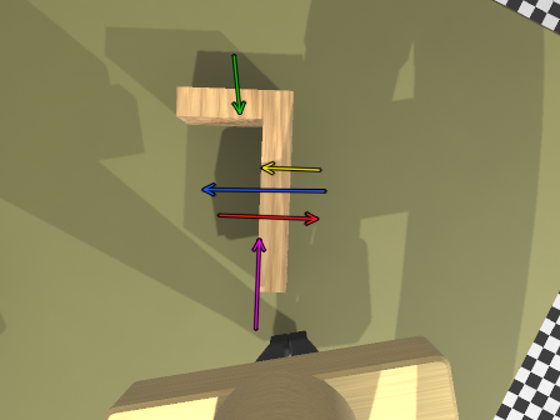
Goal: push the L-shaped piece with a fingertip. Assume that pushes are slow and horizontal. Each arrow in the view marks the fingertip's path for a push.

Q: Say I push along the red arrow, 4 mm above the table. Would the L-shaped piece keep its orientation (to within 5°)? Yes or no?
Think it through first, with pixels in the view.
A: The push goes from [219, 215] to [316, 219].
In the view, it goes mostly right.
The center of mass is at [260, 166].
The push's line passes below the center of mass.
Pushing right, below the center of mass, turns it counterclockwise.
Answer: No
